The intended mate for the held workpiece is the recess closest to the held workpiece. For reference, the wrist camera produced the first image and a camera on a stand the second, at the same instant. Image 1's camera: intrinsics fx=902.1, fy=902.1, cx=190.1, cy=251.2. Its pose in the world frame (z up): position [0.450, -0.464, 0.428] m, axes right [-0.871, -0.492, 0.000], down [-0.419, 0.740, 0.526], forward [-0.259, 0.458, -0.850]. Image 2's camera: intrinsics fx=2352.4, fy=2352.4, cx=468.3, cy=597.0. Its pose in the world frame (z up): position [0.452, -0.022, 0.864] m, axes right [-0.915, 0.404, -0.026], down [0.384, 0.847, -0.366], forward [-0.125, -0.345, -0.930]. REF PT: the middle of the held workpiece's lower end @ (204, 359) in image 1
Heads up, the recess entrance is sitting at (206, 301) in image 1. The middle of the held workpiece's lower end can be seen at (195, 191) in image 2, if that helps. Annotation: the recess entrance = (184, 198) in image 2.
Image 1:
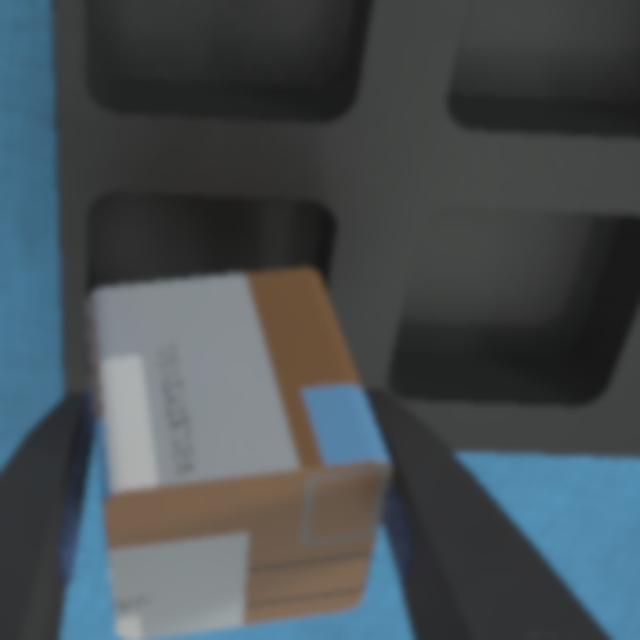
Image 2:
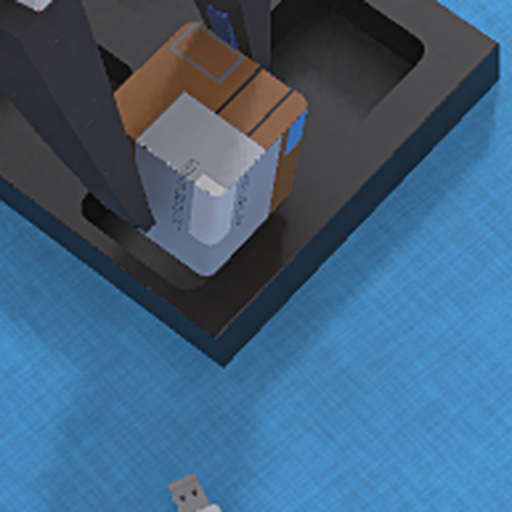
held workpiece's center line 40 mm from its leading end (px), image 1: (244, 553)
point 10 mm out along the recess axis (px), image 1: (207, 332)
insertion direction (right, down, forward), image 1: [0.00, -0.53, 0.85]
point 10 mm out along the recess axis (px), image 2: (179, 179)
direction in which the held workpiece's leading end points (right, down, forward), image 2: [-0.17, 0.39, 0.91]
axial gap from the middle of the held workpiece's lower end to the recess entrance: 10.2 mm
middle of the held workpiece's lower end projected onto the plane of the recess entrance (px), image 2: (199, 210)
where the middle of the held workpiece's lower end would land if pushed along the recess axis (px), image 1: (203, 326)
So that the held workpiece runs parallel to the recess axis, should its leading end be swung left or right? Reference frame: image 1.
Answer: right
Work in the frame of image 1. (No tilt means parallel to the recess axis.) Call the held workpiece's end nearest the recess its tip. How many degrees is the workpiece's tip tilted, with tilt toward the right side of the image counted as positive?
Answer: -8°
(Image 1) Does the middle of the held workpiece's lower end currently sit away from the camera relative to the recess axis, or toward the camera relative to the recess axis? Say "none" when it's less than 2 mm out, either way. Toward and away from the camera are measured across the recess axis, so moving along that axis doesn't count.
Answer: away
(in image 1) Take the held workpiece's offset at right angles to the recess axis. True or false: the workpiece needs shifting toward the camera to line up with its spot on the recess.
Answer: True
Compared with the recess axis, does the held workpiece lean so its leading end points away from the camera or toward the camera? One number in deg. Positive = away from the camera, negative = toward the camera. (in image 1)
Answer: -8
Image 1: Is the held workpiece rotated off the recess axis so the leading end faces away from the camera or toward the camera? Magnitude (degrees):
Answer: toward, 8°
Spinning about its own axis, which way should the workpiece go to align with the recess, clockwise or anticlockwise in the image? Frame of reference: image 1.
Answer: It should go clockwise.
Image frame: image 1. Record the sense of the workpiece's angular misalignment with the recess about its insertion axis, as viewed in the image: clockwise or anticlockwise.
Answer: anticlockwise
